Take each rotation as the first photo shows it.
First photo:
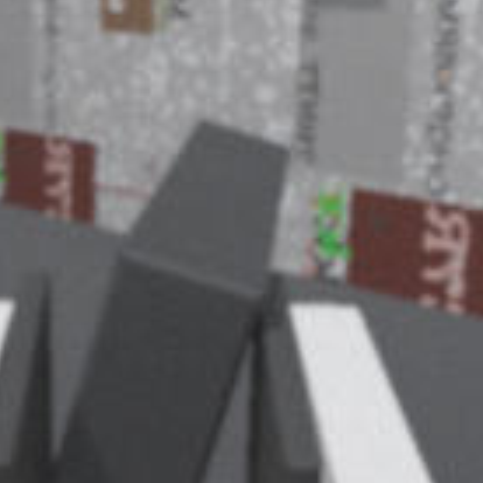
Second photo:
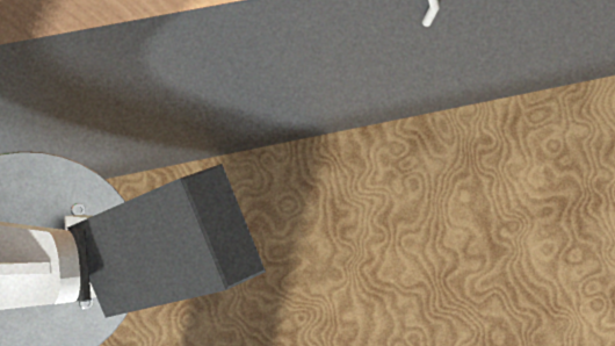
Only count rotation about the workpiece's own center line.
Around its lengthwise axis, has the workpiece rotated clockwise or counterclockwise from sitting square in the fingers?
clockwise
